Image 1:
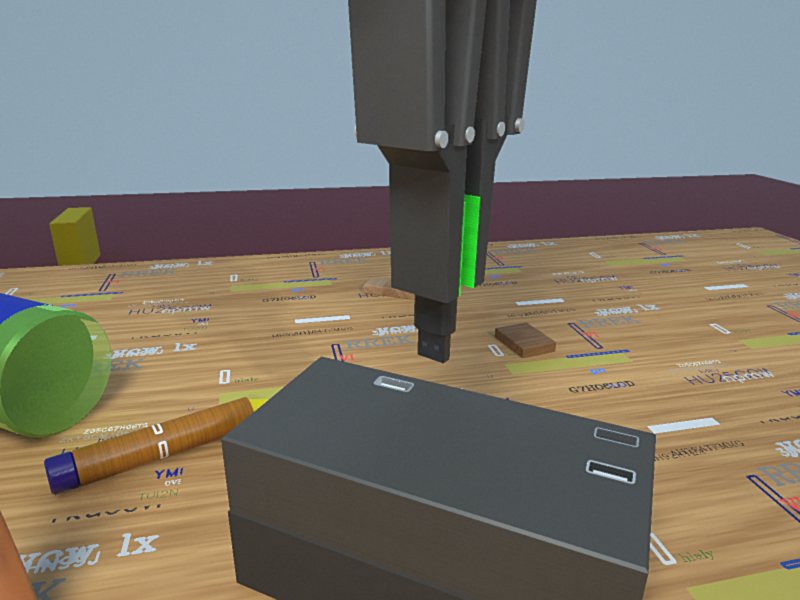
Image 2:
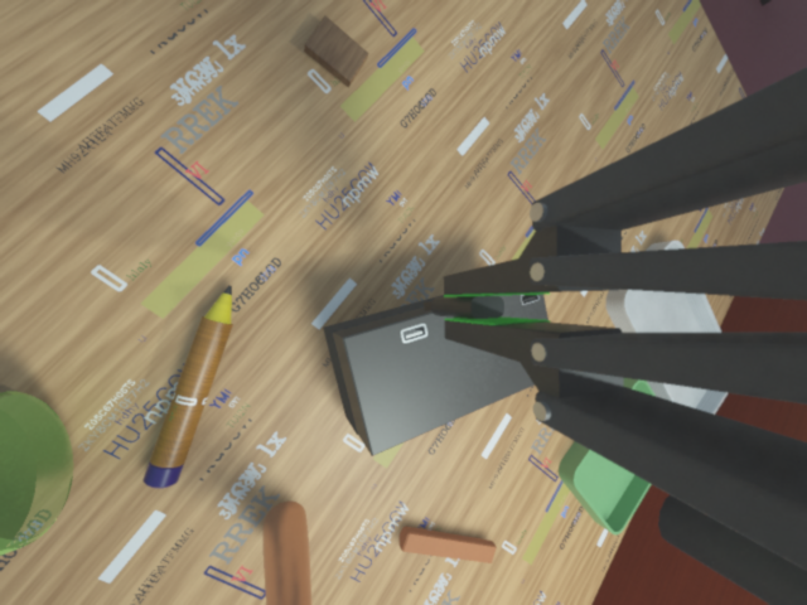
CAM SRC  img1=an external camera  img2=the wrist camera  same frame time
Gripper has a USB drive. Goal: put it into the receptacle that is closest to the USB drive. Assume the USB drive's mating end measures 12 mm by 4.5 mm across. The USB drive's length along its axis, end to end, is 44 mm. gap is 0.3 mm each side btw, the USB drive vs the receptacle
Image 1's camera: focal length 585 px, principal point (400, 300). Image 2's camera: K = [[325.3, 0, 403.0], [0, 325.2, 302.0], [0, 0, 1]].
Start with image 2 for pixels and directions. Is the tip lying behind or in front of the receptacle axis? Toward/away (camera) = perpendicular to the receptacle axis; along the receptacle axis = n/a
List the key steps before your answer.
Image 2: tip at (434, 305), receptacle at (414, 333)
Image 1: tip at (433, 357), receptacle at (393, 383)
Let g be the gap along the axis, d the offset away from image 2's camera, and s the offset downward in image 2
s ≈ -15.3 mm
In image 2 it looks 6.8 mm out along the axis: 0.41 g + 0.91 d + 0.1 s = 6.8
In image 1 it looks 10.2 mm out along the axis: 0.86 g - 0.36 d - 0.36 s = 10.2
Solving: g = 7.8 mm, d = 5.6 mm
=> Behind
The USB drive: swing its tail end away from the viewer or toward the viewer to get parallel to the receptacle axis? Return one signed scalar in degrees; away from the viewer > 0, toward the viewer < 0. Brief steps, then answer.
If it were straight, the USB drive would be seen about 27° from end-on
It's seen about 27° from end-on
Its tail end leans 27 - 27 = 0°
=> 0
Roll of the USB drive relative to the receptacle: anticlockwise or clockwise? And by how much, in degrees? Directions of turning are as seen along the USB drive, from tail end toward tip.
12 degrees clockwise
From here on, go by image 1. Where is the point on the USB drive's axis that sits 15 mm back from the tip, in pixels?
(434, 321)
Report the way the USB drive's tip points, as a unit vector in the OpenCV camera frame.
[-0.01, 0.92, 0.38]
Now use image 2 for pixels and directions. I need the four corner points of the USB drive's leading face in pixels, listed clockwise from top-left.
(423, 301), (444, 301), (444, 309), (423, 310)
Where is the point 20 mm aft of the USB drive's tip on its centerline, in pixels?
(454, 306)
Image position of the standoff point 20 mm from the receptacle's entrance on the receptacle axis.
(431, 337)
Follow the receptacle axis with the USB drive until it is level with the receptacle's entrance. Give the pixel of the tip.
(427, 305)
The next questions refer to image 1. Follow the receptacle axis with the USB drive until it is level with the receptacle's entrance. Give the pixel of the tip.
(432, 375)
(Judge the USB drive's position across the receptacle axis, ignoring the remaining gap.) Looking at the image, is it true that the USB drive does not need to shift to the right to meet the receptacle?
Yes
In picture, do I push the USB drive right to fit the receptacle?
No
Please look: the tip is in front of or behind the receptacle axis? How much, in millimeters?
7.3 mm behind
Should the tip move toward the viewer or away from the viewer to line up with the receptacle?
Toward
